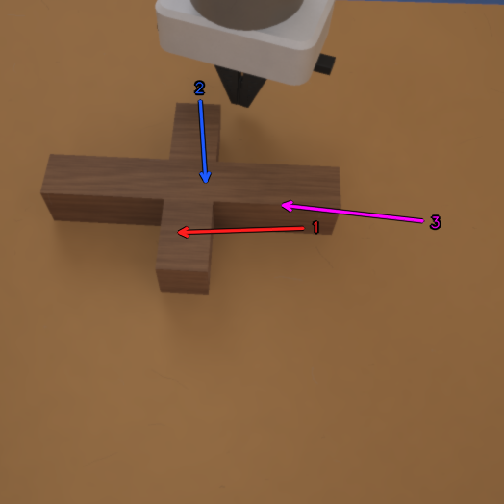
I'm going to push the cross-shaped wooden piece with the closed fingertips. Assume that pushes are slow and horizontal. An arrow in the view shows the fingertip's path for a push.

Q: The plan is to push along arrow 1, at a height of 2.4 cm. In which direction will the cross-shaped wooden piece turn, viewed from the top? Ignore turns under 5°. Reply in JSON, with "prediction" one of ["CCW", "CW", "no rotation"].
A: {"prediction": "CW"}
